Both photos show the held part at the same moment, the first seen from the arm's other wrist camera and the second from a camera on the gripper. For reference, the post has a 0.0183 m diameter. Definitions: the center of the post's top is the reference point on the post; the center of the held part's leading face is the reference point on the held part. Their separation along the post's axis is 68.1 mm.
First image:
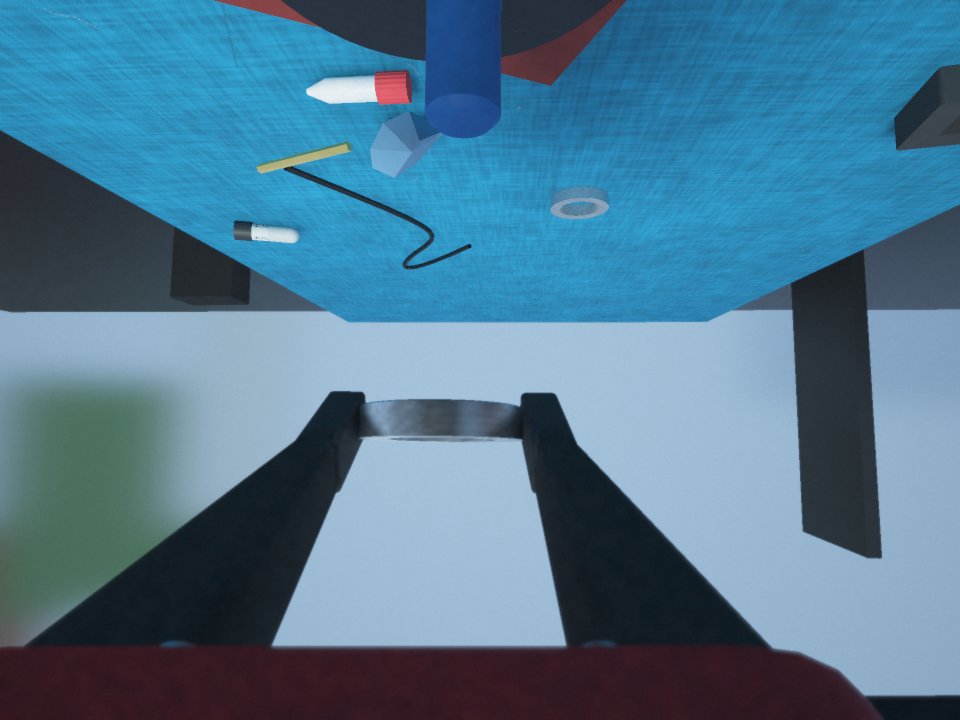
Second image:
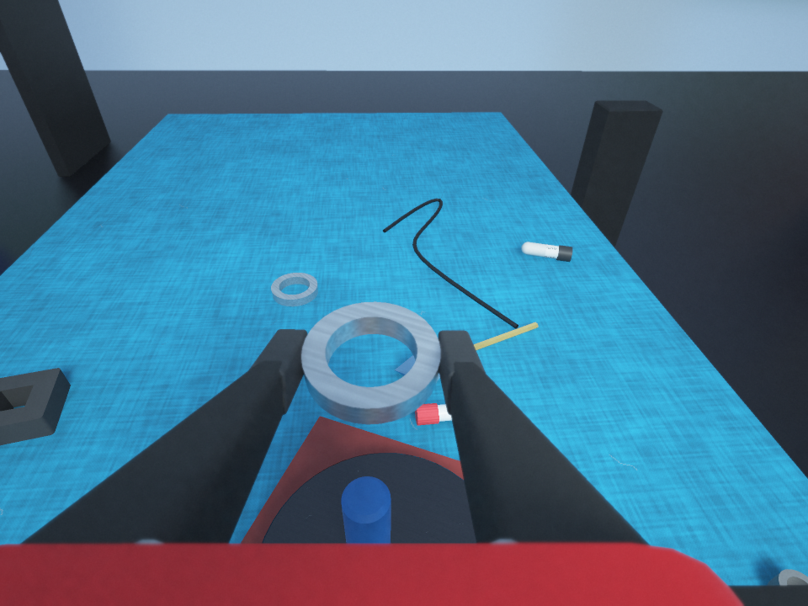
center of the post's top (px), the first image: x=462, y=123
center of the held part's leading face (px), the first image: x=442, y=407
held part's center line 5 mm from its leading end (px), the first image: x=441, y=429
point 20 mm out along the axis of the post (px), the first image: x=461, y=204
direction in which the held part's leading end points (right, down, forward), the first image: [0.01, -0.98, 0.18]
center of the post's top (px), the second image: x=365, y=496
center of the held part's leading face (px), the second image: x=372, y=366
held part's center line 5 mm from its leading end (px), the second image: x=371, y=354
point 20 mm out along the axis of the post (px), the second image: x=364, y=465
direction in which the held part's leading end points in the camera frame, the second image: [-0.02, 0.73, 0.69]
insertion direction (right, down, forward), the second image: [-0.02, 0.78, 0.62]
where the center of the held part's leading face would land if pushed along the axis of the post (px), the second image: x=376, y=495
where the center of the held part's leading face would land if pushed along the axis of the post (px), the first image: x=446, y=123

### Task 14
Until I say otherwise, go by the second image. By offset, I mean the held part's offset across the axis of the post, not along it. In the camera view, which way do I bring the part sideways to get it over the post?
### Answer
To the left

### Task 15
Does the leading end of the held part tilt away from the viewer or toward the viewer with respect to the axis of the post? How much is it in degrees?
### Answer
away, 5°

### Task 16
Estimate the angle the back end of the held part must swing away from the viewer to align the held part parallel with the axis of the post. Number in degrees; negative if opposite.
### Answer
5

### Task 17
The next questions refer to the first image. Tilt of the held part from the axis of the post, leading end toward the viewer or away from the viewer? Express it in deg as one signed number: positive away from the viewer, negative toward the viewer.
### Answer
5

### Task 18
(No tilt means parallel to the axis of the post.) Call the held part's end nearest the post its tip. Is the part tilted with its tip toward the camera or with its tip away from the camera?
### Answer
It's tilted 5° with its tip away from the camera.

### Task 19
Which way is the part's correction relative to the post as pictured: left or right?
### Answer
Right

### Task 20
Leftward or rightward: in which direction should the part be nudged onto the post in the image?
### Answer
Rightward

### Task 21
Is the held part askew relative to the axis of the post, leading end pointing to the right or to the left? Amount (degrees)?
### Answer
0°
